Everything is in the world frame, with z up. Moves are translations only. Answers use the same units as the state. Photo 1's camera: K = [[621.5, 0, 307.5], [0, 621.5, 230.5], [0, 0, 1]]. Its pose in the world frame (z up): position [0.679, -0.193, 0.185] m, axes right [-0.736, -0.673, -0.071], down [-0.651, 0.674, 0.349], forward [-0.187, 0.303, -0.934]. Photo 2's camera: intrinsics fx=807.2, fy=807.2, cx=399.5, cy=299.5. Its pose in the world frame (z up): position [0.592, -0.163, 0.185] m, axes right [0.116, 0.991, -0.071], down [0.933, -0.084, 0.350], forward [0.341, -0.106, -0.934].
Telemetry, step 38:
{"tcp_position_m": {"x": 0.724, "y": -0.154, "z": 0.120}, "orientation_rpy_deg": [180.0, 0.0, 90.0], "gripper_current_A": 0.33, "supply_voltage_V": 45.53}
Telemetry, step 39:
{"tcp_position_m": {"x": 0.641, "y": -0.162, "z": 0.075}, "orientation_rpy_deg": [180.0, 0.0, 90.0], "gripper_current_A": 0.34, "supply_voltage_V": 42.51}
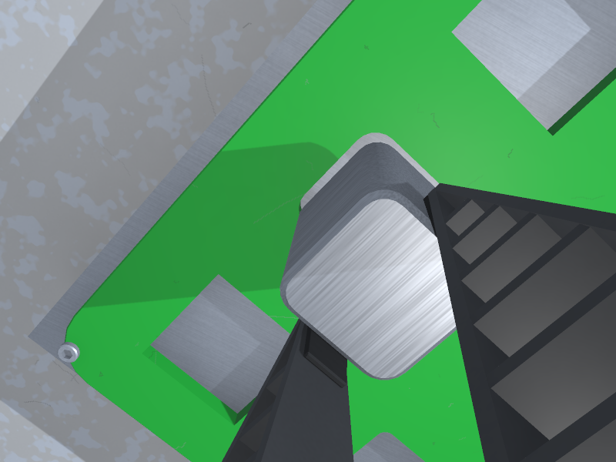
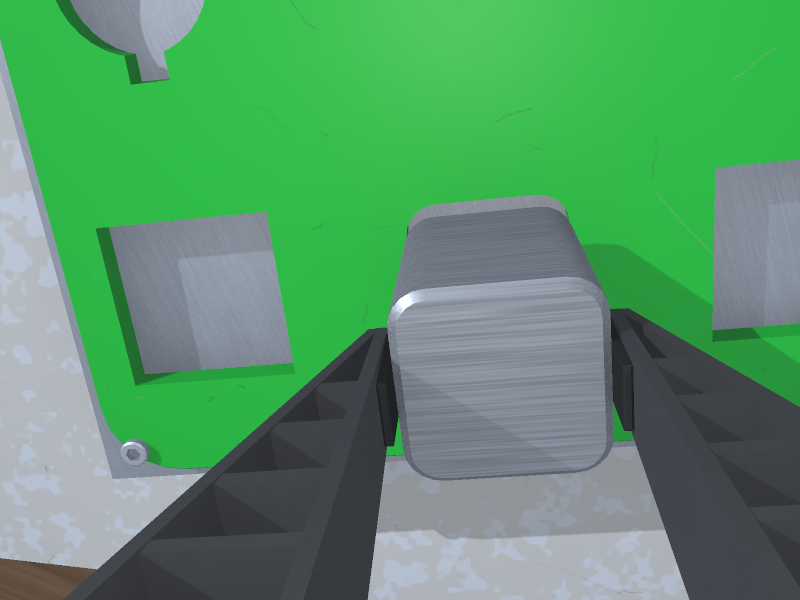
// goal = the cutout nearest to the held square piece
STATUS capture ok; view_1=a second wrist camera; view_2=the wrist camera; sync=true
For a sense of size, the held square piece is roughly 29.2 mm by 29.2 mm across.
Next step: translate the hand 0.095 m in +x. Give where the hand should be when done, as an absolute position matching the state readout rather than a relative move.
{"x": 0.736, "y": -0.162, "z": 0.075}
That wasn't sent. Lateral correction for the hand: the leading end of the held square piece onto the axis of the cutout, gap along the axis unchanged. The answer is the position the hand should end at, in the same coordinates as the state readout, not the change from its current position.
{"x": 0.641, "y": -0.162, "z": 0.075}
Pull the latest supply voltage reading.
42.51 V
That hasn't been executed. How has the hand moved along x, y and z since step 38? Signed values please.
{"x": -0.083, "y": -0.008, "z": -0.045}
